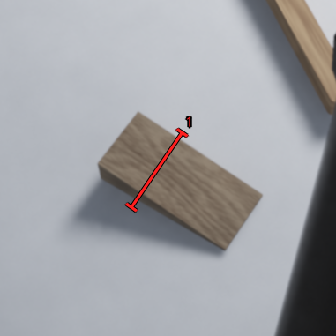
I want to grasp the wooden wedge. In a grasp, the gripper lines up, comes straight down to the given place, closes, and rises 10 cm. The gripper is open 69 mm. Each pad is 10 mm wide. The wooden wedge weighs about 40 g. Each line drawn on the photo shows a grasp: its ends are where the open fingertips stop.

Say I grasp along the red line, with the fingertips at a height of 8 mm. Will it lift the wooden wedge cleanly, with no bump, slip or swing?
Yes.
